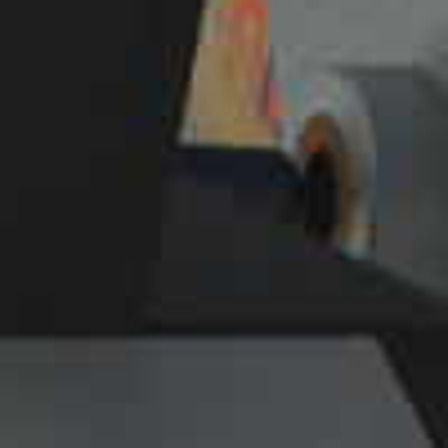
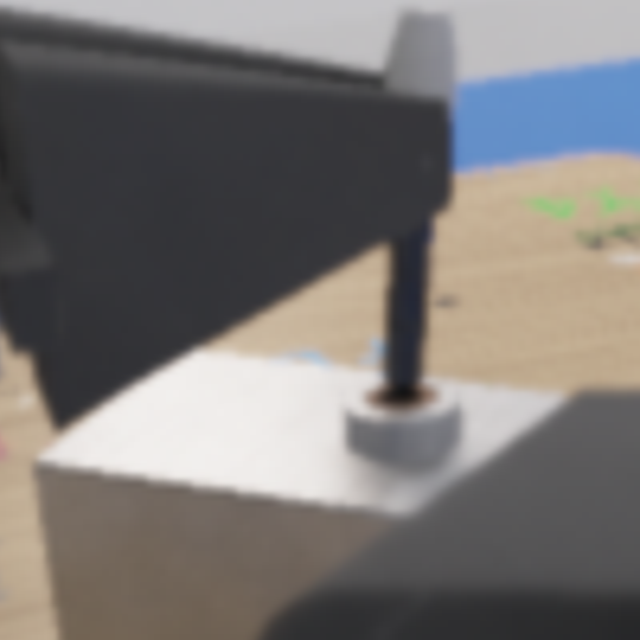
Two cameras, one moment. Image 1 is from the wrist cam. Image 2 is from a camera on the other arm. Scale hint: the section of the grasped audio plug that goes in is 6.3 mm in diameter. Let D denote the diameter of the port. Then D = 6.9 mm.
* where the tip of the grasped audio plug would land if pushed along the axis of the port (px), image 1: (317, 198)
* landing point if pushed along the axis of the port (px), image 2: (402, 396)
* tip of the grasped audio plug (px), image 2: (402, 384)
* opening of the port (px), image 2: (401, 396)
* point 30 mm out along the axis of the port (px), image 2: (392, 196)
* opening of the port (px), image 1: (319, 200)
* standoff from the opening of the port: 1.9 mm

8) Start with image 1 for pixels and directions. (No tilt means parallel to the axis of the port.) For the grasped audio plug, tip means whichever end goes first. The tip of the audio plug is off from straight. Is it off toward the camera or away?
toward

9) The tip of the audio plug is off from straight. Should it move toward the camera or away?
away
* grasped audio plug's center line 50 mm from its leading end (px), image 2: (423, 37)
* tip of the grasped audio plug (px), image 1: (291, 197)
